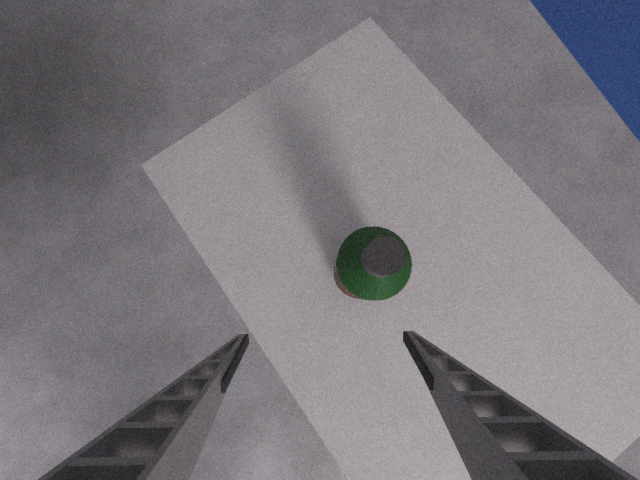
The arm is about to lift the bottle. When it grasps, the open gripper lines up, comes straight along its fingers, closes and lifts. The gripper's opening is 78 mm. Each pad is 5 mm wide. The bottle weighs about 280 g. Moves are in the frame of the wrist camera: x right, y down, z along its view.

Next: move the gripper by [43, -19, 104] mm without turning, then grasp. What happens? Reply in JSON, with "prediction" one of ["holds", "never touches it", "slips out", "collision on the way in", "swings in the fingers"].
{"prediction": "holds"}

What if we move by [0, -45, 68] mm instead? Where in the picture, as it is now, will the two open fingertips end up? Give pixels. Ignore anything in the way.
[271, 246] and [376, 244]

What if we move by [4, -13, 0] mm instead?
[257, 313] and [411, 310]

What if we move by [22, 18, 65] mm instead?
[301, 332] and [407, 330]

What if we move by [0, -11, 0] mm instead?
[248, 316] and [402, 313]

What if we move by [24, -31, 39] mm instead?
[301, 269] and [422, 267]

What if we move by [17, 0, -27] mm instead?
[273, 361] and [463, 358]

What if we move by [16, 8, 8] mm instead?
[281, 347] and [427, 344]

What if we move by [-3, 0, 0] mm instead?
[242, 338] and [396, 335]
